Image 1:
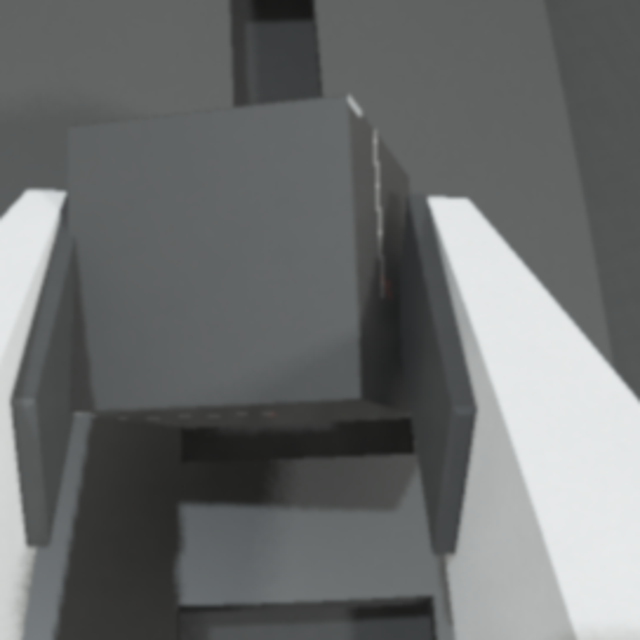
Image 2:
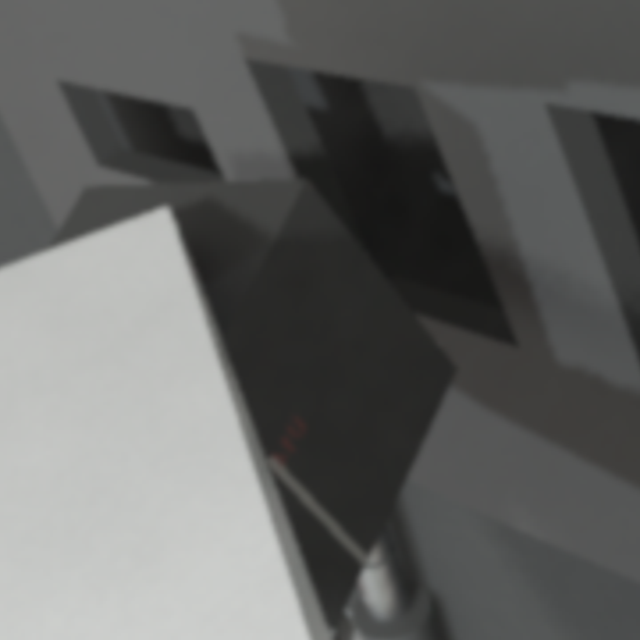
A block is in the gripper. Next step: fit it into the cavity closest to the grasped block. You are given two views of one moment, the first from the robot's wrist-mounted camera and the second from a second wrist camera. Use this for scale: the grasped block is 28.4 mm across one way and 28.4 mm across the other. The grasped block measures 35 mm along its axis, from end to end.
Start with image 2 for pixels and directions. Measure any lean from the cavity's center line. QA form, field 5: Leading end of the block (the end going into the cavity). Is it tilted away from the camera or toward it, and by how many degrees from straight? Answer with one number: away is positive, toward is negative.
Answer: 7°
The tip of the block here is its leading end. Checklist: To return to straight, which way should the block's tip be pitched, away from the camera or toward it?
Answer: The tip should be pitched 7° toward the camera.
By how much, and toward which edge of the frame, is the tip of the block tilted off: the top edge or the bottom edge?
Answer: 24° toward the top edge
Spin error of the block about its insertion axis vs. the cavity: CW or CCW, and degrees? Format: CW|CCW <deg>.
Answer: CW 3
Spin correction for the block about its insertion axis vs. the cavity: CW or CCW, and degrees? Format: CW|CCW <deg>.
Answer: CCW 3
